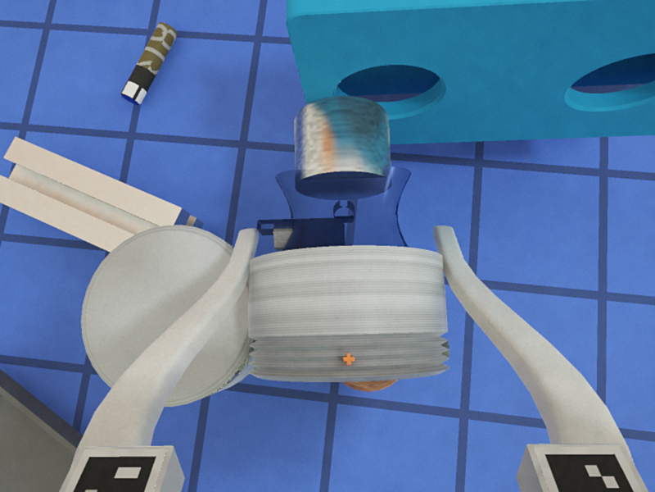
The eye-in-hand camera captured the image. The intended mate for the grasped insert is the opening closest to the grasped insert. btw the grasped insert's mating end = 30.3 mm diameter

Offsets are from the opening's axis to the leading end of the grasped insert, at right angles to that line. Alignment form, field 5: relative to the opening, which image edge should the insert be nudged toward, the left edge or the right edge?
Right edge
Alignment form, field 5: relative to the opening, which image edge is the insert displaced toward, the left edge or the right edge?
Left edge
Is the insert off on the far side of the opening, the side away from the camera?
Yes
